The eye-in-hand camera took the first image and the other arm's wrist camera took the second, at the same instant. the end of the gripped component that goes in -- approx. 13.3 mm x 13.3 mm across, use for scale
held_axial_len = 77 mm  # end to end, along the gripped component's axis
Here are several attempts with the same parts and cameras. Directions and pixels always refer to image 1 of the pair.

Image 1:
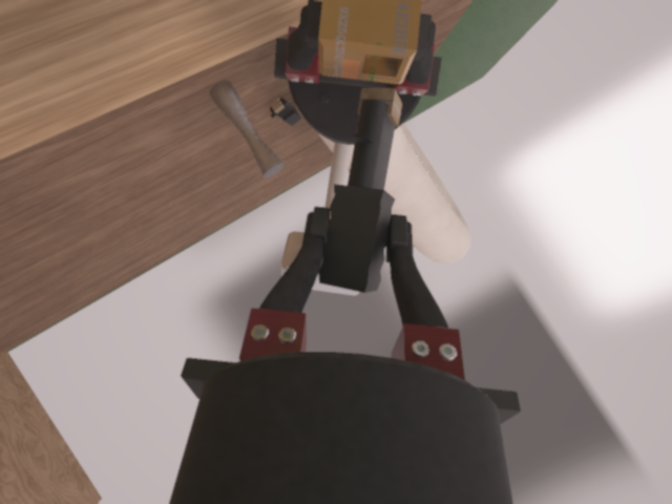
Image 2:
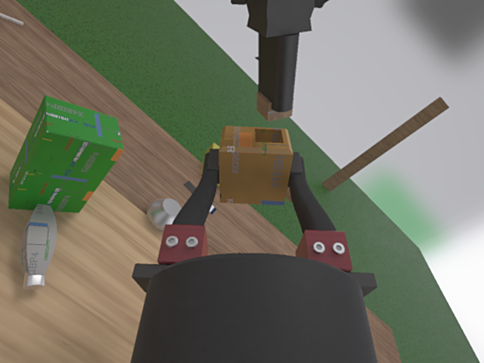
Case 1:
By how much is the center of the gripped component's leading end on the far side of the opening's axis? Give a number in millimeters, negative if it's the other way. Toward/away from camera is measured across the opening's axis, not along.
-1
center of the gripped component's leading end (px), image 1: [382, 95]
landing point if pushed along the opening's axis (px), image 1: [385, 65]
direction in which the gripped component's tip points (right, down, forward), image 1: [0.17, -0.99, -0.02]

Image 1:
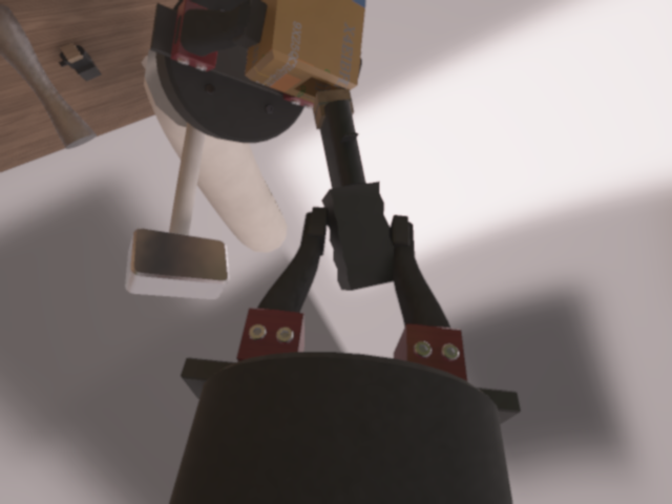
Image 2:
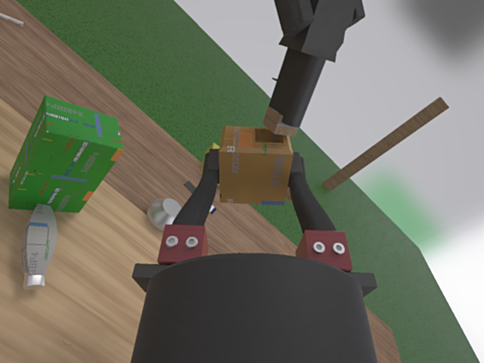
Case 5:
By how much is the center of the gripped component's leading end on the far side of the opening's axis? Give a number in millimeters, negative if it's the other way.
1
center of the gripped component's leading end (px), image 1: [330, 98]
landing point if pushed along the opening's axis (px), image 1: [330, 92]
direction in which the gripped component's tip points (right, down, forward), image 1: [-0.20, -0.98, 0.04]

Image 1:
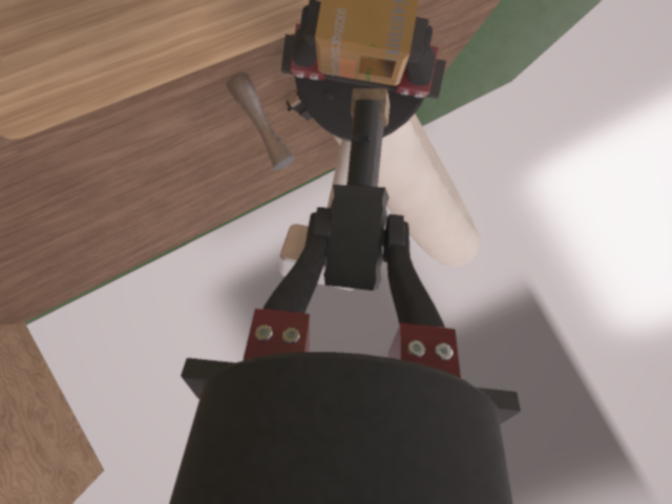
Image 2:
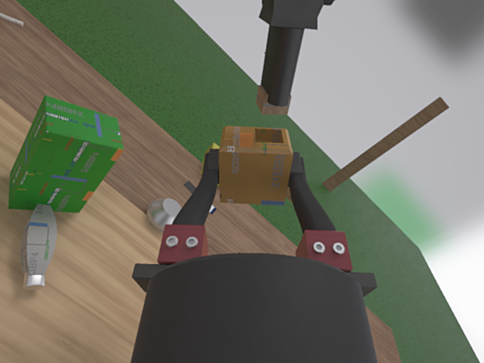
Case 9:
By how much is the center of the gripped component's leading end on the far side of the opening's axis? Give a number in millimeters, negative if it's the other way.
-3
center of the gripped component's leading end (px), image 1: [371, 96]
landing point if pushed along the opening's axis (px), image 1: [377, 63]
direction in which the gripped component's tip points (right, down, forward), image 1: [0.10, -0.99, 0.03]

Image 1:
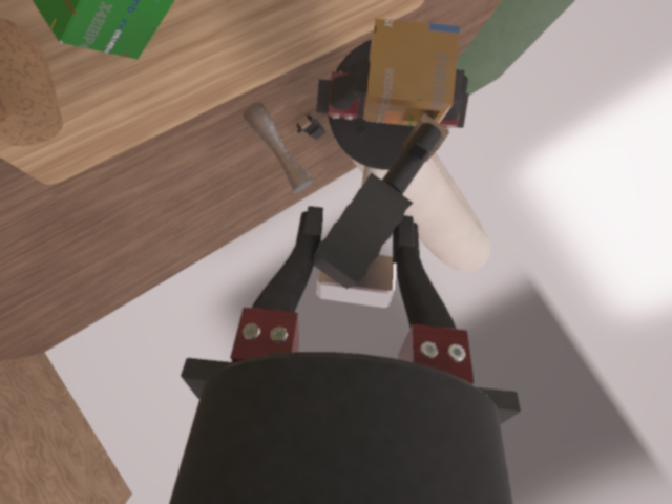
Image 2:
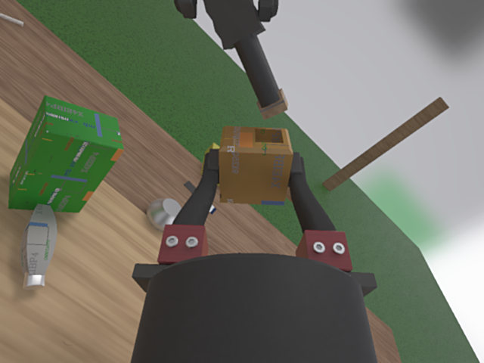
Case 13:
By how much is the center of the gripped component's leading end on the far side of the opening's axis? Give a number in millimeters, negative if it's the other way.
-8
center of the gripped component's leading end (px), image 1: [431, 130]
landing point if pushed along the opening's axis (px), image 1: [433, 109]
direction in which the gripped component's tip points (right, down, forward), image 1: [0.56, -0.79, 0.27]

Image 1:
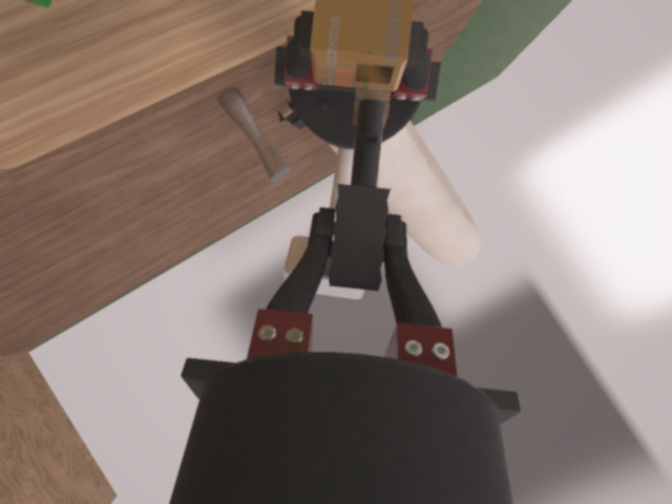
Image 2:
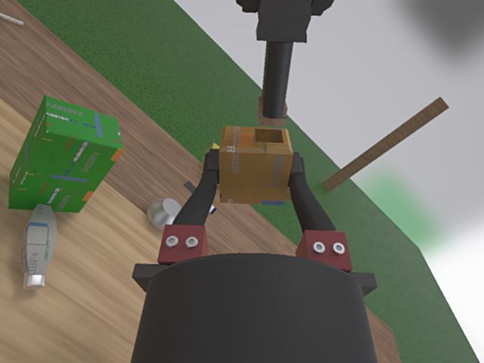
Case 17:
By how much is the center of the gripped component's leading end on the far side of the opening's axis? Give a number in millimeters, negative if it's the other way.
0
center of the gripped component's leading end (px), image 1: [371, 96]
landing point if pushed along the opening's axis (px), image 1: [374, 74]
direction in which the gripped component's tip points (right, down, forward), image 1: [0.10, -0.99, 0.03]

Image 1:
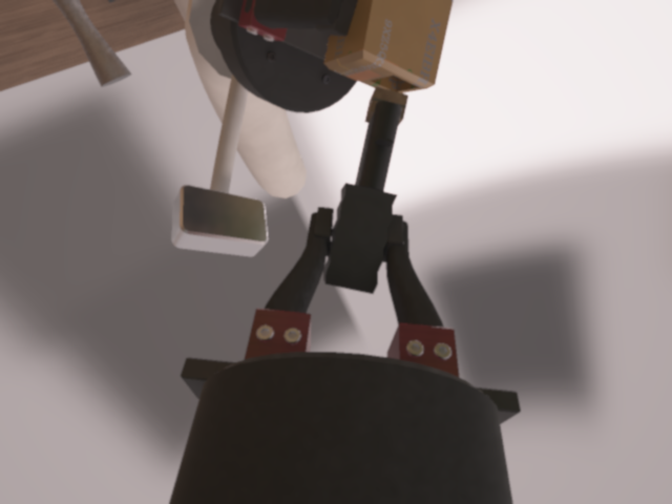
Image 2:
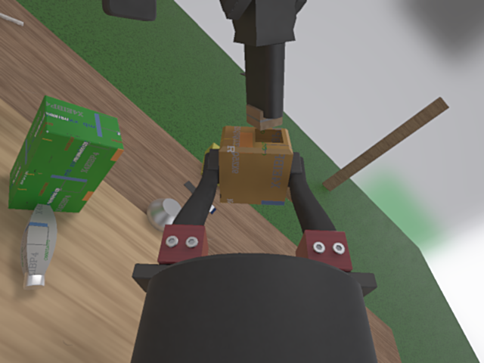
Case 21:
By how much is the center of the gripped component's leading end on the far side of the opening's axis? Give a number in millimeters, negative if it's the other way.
-3
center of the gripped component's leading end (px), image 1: [388, 96]
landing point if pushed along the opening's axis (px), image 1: [391, 81]
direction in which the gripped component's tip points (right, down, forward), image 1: [0.21, -0.98, -0.01]
